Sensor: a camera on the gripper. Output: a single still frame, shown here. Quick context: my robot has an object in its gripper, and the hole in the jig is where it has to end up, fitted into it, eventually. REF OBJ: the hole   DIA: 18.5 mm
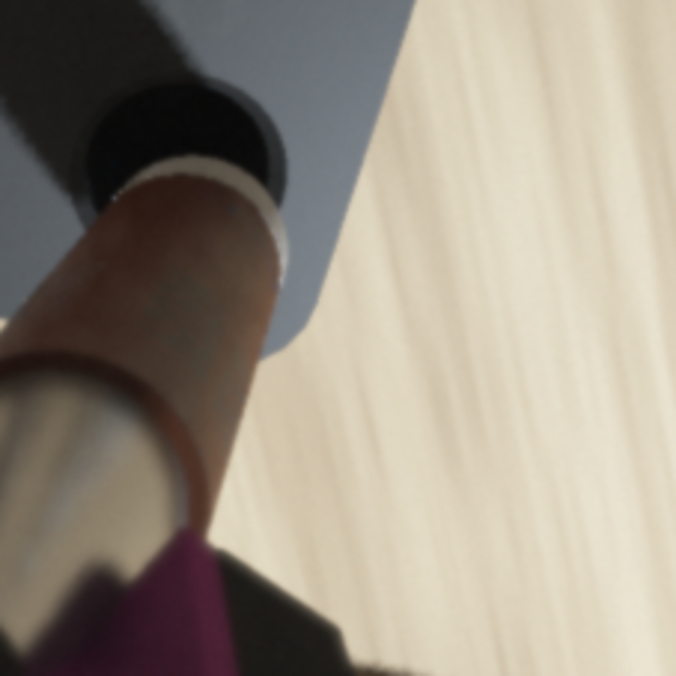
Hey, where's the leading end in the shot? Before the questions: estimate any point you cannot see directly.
(194, 247)
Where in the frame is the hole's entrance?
(178, 176)
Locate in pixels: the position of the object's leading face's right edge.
(275, 232)
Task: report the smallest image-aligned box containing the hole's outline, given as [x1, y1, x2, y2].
[85, 88, 271, 260]
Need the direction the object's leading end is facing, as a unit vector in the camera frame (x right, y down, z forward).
[0.17, -0.12, 0.98]
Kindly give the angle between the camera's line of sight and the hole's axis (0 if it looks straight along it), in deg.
23 deg
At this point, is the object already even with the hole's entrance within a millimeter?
no
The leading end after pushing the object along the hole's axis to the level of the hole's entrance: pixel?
(186, 207)
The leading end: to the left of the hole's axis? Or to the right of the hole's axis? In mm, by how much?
right, 0.2 mm
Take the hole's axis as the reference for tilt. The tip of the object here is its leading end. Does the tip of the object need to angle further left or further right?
Further left
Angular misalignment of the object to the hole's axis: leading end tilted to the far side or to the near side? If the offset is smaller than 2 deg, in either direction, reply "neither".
far side
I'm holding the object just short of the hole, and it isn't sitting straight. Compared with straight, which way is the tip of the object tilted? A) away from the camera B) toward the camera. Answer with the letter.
A
